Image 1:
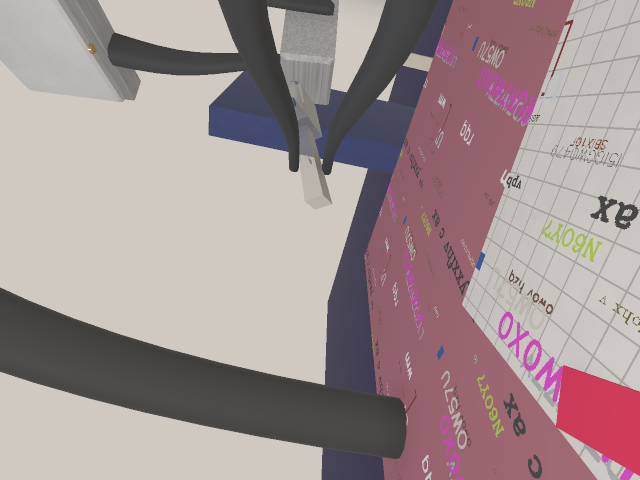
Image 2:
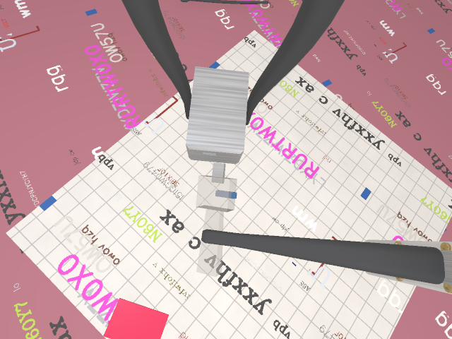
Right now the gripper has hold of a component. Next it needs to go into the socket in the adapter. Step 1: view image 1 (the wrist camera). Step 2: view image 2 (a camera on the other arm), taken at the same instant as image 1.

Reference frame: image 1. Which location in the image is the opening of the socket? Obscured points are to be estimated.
(294,86)
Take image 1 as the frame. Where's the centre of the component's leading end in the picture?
(294,85)
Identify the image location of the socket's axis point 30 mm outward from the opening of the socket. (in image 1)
(288,141)
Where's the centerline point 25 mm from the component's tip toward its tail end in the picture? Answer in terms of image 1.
(304,132)
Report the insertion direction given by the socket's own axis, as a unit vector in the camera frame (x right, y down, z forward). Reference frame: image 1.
[0.07, -0.94, 0.32]
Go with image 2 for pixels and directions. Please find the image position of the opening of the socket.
(209,153)
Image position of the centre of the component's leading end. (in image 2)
(219,163)
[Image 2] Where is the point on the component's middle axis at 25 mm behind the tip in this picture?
(215,209)
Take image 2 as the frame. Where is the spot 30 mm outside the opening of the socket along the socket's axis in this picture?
(204,209)
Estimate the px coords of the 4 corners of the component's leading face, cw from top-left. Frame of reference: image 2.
(213,162), (224,163), (225,163), (215,162)
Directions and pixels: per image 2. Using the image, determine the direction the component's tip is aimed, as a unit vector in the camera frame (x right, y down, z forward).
[0.09, -1.00, -0.01]
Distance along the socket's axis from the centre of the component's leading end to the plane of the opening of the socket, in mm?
5 mm
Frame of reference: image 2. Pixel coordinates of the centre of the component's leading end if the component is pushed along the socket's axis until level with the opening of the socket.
(220,155)
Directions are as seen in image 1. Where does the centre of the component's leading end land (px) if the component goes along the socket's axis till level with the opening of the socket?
(295,77)
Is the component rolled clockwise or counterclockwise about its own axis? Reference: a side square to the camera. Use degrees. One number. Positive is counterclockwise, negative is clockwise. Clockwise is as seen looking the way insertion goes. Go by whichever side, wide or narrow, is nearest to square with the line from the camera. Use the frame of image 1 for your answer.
16
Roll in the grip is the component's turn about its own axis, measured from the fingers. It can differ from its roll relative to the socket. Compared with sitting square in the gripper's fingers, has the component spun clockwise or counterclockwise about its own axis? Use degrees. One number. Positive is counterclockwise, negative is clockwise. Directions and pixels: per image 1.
25
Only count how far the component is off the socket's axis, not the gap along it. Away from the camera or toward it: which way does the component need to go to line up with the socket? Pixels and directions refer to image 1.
away
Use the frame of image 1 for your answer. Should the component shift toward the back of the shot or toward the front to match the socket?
Toward the back
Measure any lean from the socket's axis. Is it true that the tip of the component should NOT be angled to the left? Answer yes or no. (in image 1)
yes
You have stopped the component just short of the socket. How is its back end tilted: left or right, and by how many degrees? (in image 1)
Right, 15°
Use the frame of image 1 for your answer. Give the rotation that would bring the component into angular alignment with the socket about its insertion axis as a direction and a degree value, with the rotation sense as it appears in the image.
clockwise 25 deg
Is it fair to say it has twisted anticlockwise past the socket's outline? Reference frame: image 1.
Yes
